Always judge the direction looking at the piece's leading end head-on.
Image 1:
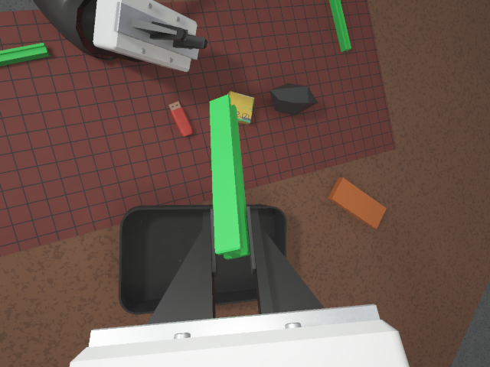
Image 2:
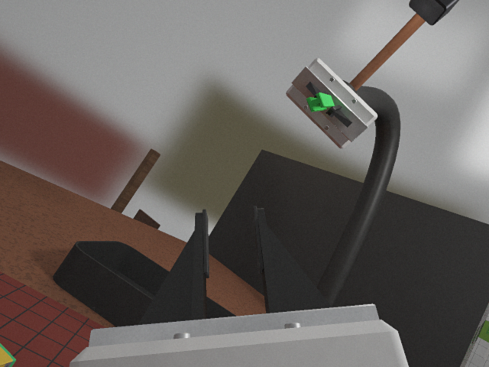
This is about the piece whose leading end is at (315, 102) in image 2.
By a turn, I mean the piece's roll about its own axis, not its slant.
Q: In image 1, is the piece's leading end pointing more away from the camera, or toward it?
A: Away

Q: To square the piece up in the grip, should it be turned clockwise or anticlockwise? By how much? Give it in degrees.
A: Anticlockwise, 23°

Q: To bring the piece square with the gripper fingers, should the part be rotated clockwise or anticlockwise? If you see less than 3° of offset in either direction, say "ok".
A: Anticlockwise
